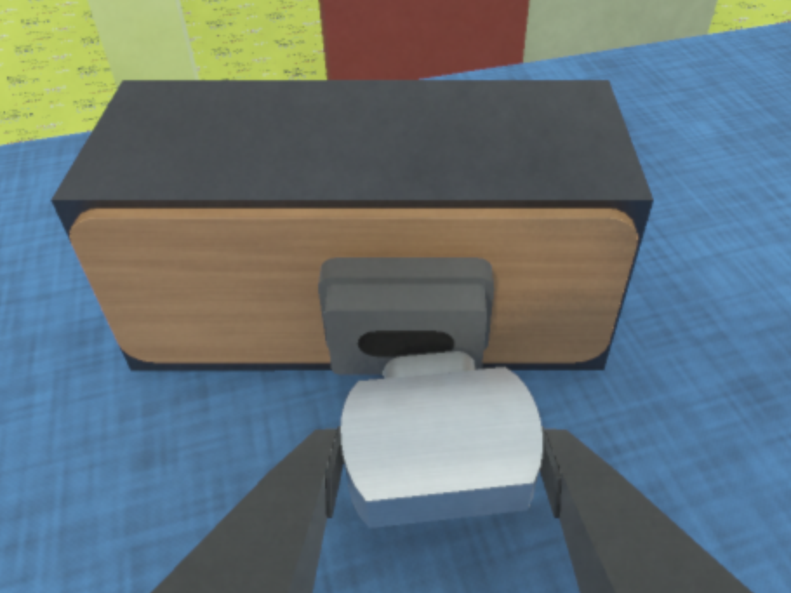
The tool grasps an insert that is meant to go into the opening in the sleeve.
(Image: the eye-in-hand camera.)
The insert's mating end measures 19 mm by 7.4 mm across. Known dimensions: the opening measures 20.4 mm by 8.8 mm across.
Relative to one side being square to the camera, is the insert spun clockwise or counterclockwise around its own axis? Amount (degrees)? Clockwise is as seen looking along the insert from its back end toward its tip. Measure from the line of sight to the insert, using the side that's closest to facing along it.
5.7° clockwise

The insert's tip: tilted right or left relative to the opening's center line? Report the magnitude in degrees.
6.7° left

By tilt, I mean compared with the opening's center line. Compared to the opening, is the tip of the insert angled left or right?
Left.

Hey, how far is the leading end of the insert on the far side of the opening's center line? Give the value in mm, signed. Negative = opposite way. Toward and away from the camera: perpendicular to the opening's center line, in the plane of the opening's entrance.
3

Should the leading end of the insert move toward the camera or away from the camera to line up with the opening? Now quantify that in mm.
3 mm toward
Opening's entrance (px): x=406, y=344
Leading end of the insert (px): x=428, y=364
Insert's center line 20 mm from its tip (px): x=441, y=449
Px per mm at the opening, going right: 4.8
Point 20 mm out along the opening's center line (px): x=404, y=427
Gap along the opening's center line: 3 mm
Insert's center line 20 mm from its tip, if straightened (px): x=429, y=450
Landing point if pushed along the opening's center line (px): x=428, y=353
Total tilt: 6.7°
